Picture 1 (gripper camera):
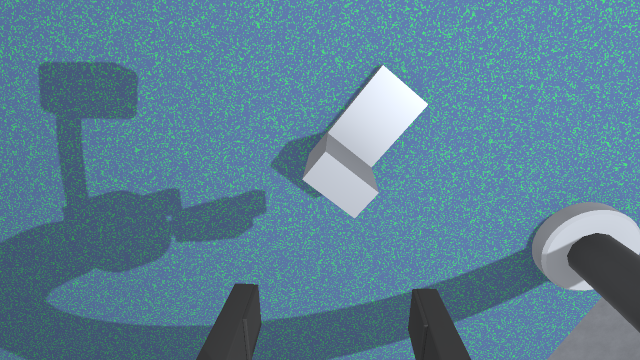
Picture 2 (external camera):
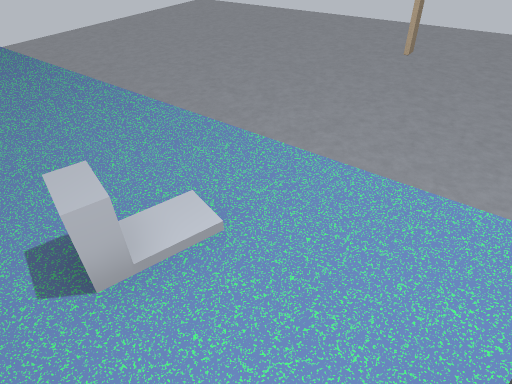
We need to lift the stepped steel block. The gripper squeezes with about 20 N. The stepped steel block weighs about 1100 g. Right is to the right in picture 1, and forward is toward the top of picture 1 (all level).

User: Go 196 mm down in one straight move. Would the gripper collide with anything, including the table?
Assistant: Yes.
